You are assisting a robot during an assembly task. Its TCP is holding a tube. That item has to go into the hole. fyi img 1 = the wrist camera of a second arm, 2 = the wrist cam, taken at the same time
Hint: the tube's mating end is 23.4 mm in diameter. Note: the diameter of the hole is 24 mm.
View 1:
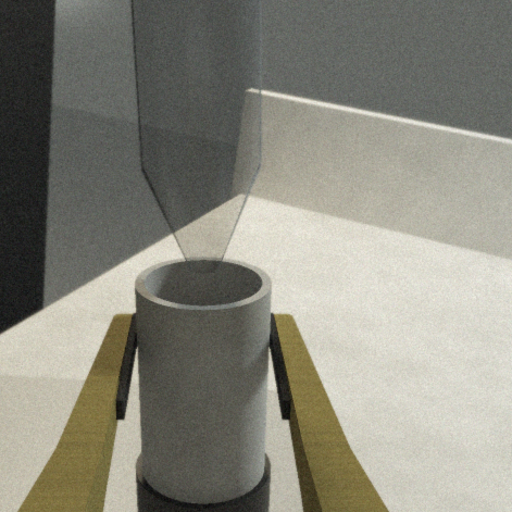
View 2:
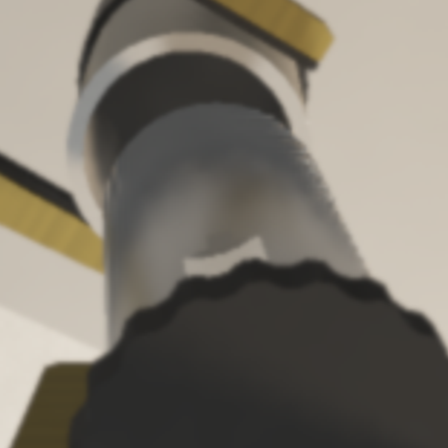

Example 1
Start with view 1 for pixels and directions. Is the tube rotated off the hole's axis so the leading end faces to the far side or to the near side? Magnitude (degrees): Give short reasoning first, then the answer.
If it were straight, the tube would be seen about 68° from end-on
It's seen about 71° from end-on
Its back end leans 71 - 68 = 3° to the far side, so its leading end points to the near side
Final answer: 3° to the near side
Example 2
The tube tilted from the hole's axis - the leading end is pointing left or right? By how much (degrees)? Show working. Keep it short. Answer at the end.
Leading end at (204,269)
30 mm back along its center line: (199,119)
If it were straight, that would be at (204,120)
The difference has a component of 4.9 px left
At about 5.3 px/mm, that's 4.9 / 5.3 = 0.9 mm
Its back end leans asin(0.9 / 30) = 2° that way, so its leading end points right
Final answer: 2° right
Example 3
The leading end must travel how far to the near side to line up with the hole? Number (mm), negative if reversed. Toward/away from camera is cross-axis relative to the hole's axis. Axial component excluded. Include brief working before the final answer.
View 1: leading end at (204,269), hole at (203,281)
View 2: leading end at (204,171), hole at (189,156)
Let g be the gap along the axis, d the offset away from view 1's camera, and s the offset to the right in view 1
s ≈ 0.3 mm
In view 1 it looks 2.5 mm out along the axis: 0.92 g + 0.39 d = 2.5
In view 2 it looks 1.8 mm across the axis (right is positive): 0.88 d - 0.47 s = 1.8
Solving: g = 1.8 mm, d = 2.2 mm
Final answer: 2.2
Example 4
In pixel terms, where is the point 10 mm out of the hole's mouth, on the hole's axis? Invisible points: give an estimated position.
(203,234)
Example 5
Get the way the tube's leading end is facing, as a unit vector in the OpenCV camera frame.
[0.03, 0.92, 0.39]
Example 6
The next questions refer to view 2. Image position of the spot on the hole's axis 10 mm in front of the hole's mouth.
(188,175)
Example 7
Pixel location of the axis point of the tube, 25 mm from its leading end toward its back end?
(218,224)
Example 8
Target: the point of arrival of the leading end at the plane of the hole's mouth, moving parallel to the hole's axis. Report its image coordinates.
(204,167)
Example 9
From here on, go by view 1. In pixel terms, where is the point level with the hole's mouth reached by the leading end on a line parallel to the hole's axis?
(204,277)
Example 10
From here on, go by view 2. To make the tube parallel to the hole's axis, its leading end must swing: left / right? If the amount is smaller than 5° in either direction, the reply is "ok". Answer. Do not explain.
ok
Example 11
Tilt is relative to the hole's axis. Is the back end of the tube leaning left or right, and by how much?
Right, 3°
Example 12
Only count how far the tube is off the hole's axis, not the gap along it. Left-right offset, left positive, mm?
-1.7 mm
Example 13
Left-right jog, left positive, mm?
1.7 mm
